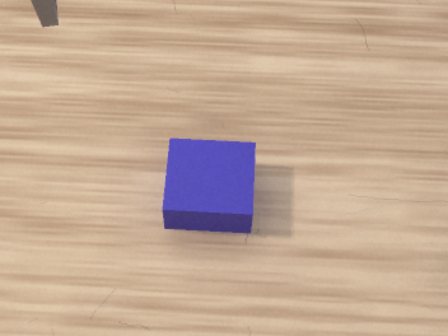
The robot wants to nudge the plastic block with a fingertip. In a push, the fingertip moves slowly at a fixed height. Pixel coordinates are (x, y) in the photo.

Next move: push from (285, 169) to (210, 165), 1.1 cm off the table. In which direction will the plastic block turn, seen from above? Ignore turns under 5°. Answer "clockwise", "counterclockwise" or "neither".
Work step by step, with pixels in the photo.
In the photo, it goes mostly left.
The center of mass is at (210, 185).
The push's line passes above the center of mass.
Pushing left, above the center of mass, turns it counterclockwise.
Answer: counterclockwise
